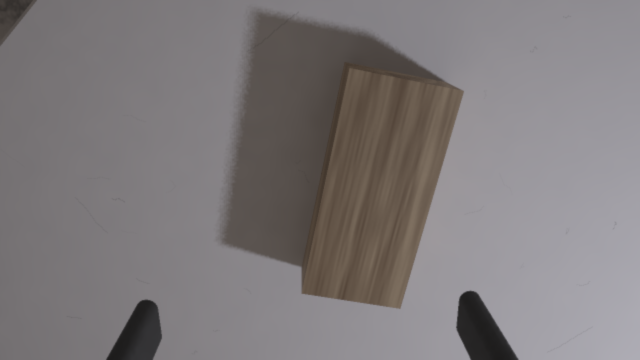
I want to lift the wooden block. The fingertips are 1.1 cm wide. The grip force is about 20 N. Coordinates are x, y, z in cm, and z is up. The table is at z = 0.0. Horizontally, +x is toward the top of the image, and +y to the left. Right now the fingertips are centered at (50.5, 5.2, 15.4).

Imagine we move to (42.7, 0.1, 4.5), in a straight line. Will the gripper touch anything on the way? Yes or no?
No

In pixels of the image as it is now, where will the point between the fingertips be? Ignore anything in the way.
(413, 315)

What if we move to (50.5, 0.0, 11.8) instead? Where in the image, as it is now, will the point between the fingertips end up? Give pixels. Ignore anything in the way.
(488, 238)

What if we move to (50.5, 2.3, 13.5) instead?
(421, 268)

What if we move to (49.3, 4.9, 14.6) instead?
(323, 336)
